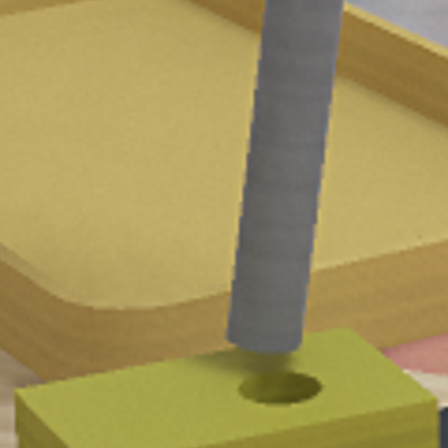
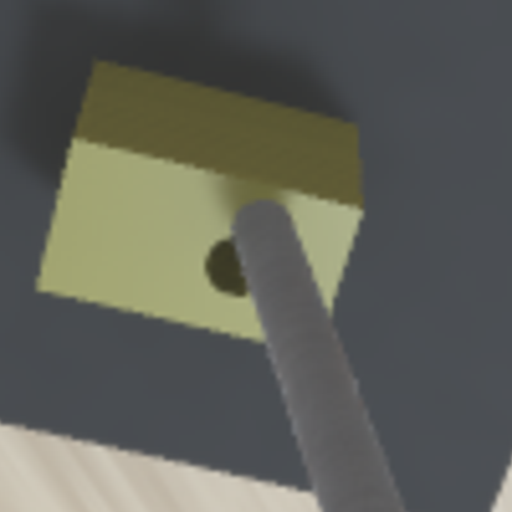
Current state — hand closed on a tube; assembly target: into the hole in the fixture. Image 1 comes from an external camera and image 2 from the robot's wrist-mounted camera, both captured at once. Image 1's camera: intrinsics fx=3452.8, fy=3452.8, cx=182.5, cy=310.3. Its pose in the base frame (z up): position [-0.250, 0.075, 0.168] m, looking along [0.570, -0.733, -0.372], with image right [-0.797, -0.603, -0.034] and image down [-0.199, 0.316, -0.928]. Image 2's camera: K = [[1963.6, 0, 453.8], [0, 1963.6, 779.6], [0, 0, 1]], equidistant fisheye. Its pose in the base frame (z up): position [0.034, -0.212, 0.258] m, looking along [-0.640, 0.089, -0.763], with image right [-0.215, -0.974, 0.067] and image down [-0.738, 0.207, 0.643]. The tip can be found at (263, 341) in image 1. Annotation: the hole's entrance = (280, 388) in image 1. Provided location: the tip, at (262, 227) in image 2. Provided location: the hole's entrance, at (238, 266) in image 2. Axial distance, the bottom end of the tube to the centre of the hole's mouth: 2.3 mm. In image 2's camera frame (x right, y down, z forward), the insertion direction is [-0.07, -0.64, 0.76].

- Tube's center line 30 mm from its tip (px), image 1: (298, 50)
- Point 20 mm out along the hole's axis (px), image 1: (275, 198)
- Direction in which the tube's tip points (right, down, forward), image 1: [-0.11, 0.95, 0.29]
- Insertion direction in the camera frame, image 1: [0.03, 0.93, 0.37]
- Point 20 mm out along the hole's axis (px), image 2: (233, 338)
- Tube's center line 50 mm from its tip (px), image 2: (335, 434)
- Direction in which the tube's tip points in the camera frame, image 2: [-0.23, -0.65, 0.73]
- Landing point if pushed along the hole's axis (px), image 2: (262, 220)
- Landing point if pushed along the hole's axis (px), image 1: (263, 361)
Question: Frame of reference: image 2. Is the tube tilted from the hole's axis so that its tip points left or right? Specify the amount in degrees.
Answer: Left, 9 deg
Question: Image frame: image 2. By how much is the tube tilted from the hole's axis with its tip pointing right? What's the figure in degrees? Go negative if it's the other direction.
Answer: -9
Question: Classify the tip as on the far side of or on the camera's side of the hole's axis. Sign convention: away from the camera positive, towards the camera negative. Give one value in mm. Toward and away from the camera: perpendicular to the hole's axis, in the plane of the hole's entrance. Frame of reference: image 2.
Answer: -6.4
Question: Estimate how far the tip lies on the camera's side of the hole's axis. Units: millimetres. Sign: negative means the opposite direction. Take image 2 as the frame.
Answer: +6.4
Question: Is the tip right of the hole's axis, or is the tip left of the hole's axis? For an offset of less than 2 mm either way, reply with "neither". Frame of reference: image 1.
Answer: neither
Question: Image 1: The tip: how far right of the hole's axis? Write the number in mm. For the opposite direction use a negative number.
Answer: -1.5
